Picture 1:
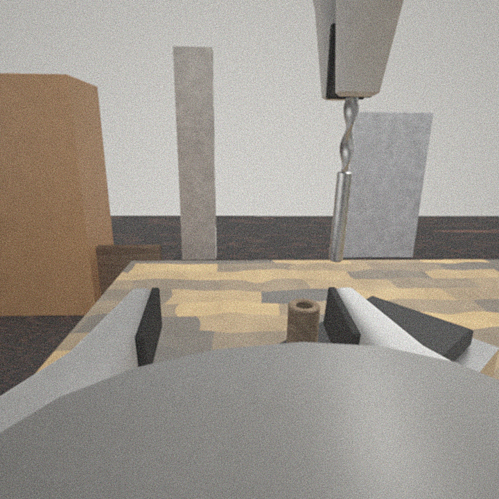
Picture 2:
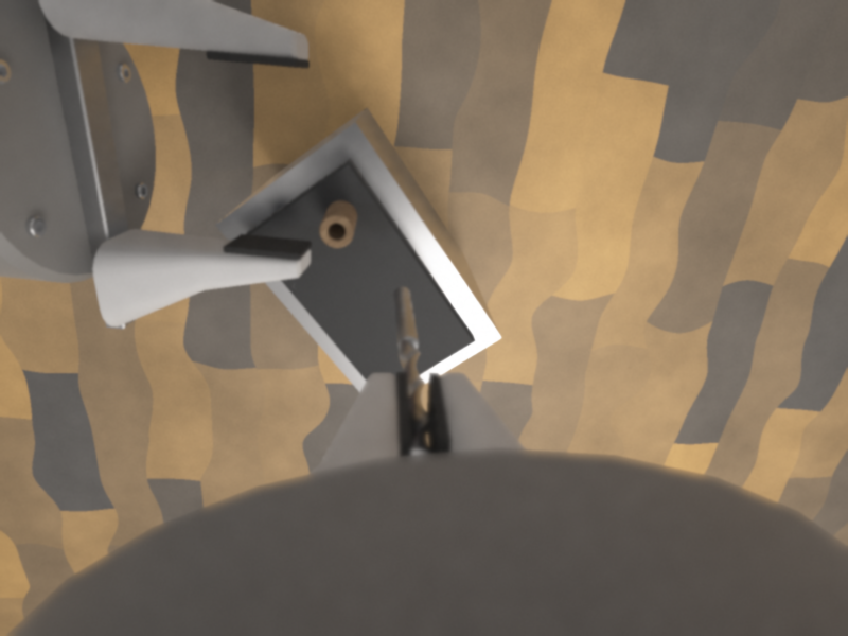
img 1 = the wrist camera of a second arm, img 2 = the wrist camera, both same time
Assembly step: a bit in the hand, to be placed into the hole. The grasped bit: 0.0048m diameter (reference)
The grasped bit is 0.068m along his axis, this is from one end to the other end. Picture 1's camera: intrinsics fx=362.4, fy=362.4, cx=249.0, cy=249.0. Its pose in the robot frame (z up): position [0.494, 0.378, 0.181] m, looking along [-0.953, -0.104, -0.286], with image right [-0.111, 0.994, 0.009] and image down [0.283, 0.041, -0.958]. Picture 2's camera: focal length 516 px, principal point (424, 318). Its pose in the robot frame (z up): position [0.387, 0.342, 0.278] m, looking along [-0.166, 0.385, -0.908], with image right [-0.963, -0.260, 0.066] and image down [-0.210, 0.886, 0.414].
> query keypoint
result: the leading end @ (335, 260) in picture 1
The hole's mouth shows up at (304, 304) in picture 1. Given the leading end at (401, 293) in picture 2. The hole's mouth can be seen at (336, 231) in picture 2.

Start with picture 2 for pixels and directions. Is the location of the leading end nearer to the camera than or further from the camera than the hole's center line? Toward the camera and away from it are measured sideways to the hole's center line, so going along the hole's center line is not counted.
further

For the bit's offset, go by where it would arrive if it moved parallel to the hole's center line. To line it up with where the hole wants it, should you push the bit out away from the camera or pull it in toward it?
Pull in

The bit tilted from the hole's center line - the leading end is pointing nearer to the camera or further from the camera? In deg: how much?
2° nearer

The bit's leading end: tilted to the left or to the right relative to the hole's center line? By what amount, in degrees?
2° left

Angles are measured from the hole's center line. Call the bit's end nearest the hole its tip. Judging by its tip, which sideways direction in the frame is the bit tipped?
Left

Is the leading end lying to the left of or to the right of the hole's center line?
right

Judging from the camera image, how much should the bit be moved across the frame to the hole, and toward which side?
20.2 mm toward the left
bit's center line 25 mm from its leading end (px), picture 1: (342, 189)
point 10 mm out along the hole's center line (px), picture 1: (305, 273)
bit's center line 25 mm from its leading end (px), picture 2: (407, 334)
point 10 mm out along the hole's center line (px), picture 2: (333, 241)
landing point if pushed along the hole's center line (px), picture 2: (401, 284)
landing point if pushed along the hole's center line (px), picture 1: (333, 280)

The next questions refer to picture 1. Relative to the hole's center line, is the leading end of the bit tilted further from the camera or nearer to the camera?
nearer
